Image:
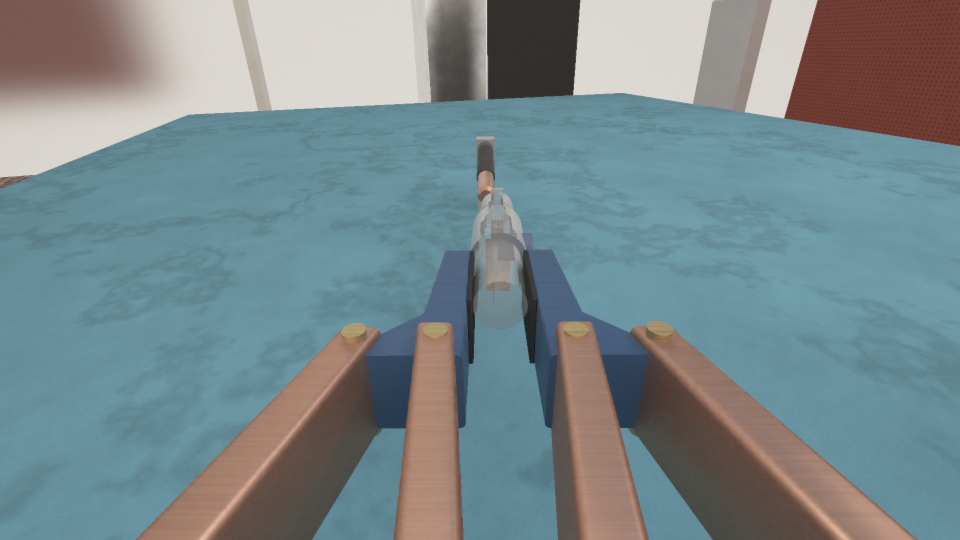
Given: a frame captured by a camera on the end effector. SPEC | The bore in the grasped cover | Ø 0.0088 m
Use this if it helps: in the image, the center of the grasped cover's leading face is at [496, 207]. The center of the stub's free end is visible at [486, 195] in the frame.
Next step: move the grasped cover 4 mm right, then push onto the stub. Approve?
Not yet. That move goes the wrong way. Swing the grasped cover's rear end 2° farther from the camera, pivoting on its leading end. Shift the grasped cover 4 mm left. Then push it straight on.
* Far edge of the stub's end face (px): [486, 200]
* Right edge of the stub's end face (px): [491, 195]
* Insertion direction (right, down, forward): [0.02, -0.44, 0.90]
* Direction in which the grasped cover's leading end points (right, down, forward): [0.03, -0.40, 0.91]
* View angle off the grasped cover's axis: 17°
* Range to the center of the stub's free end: 19.6 cm
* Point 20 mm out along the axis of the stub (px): [486, 210]
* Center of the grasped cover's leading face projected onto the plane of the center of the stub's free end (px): [495, 195]
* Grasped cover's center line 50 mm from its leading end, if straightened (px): [500, 260]
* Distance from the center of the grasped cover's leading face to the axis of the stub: 4 mm
